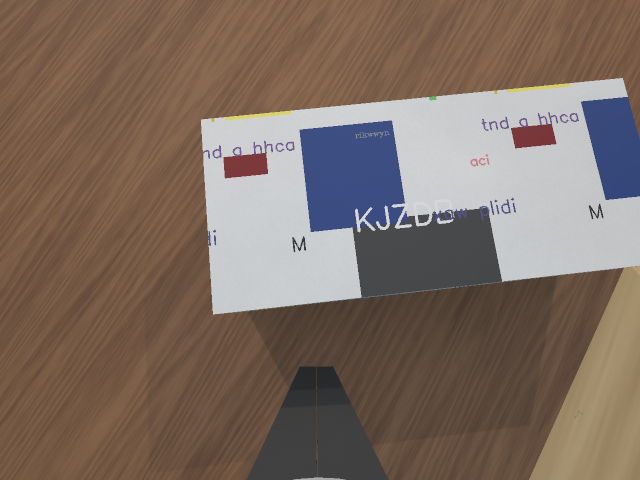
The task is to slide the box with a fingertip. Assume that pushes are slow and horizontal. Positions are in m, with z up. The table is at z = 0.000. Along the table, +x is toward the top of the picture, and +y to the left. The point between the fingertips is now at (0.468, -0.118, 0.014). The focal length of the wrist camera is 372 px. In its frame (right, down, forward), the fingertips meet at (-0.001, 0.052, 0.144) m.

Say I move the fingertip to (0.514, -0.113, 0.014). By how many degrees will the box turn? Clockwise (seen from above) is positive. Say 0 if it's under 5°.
14

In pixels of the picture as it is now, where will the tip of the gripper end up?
(305, 256)
